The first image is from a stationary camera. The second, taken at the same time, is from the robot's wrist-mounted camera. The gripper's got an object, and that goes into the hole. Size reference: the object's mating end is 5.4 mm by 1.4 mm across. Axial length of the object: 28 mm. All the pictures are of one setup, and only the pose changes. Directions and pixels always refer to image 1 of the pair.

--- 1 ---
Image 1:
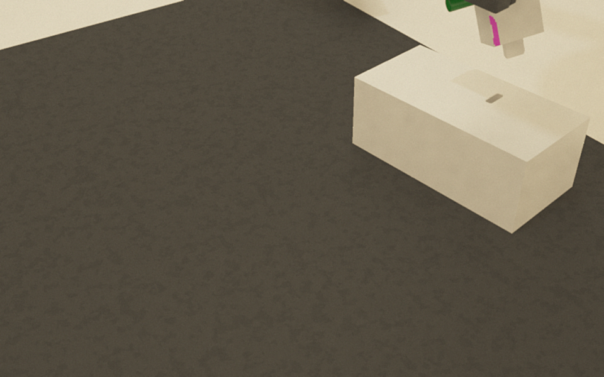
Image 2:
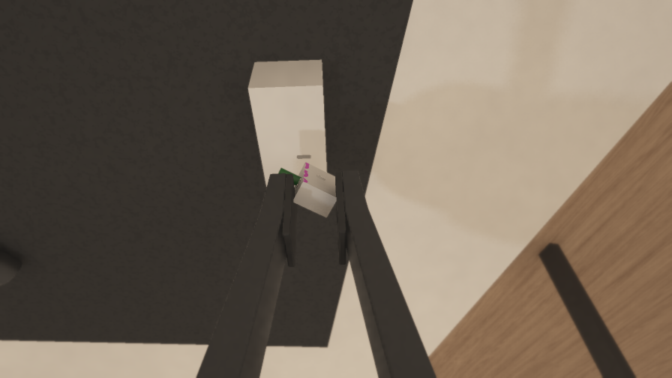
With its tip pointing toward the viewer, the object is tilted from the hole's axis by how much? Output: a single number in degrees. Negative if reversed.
12

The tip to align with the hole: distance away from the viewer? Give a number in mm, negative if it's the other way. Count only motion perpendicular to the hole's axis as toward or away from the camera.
-4.0

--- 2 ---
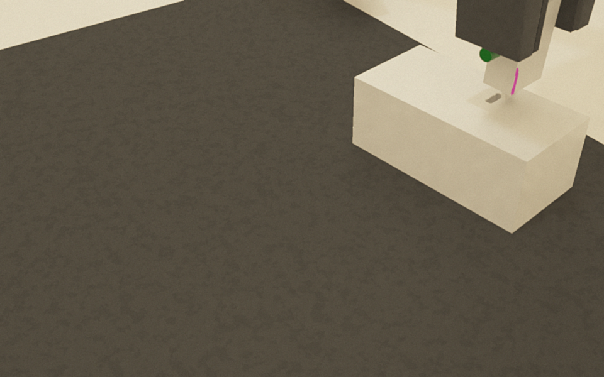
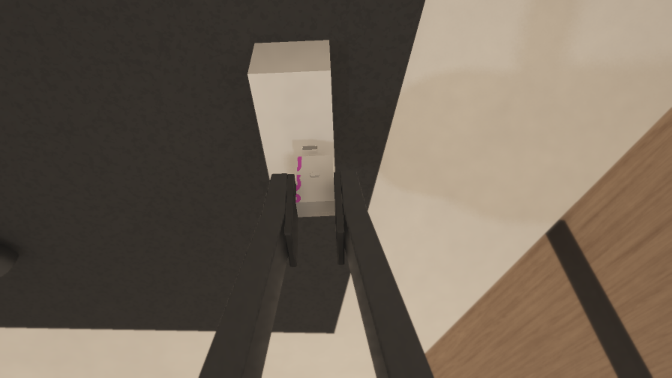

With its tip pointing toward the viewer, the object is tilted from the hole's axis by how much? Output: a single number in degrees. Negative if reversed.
-1

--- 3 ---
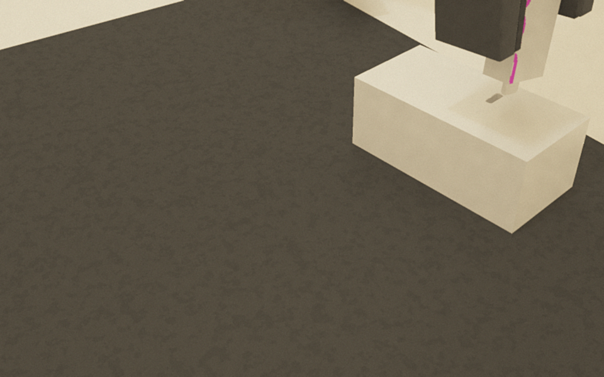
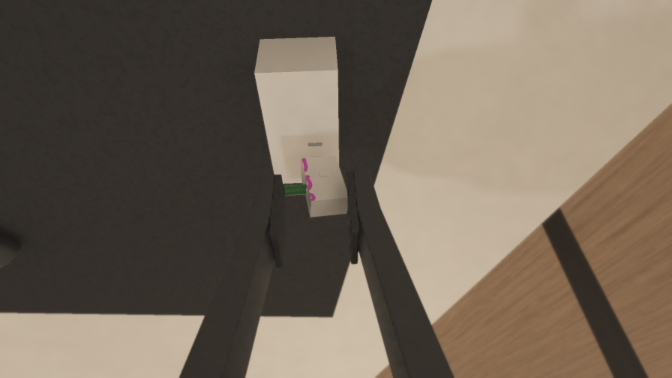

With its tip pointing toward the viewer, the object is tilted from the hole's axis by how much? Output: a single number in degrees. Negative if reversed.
10

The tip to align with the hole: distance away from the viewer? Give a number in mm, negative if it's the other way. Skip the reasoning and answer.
2.0

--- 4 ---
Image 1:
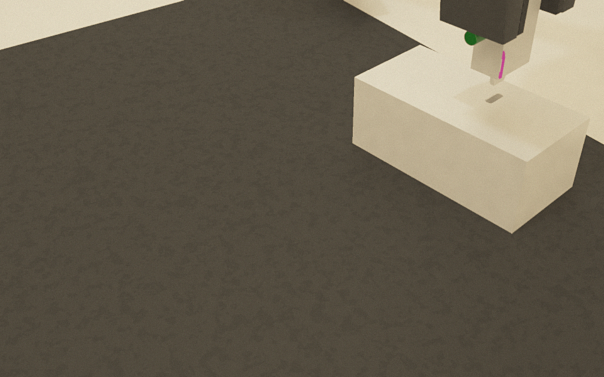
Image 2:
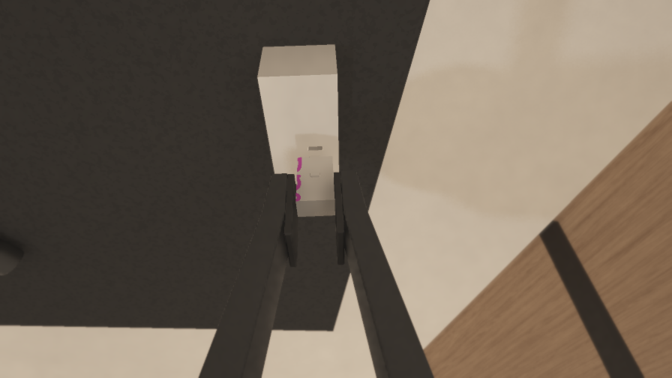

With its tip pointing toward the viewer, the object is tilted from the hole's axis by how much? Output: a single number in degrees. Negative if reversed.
0

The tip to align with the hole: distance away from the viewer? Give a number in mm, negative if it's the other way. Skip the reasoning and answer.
0.0

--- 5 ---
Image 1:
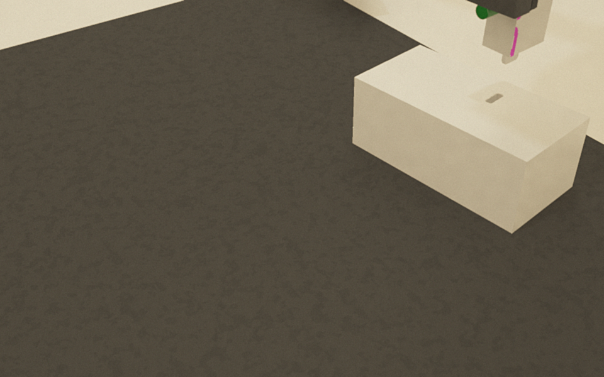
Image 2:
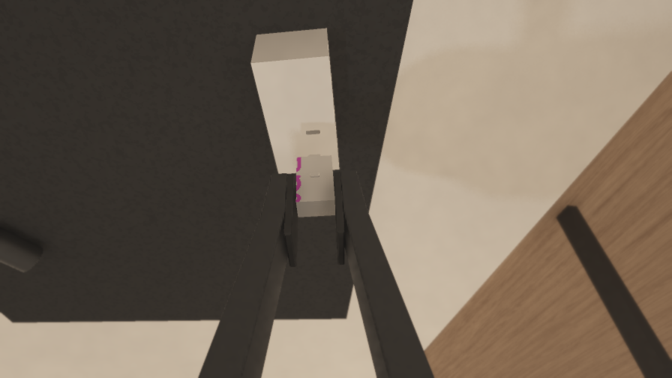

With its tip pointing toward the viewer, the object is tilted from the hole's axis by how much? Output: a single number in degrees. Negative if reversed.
0

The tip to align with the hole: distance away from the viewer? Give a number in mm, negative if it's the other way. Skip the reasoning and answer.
1.0
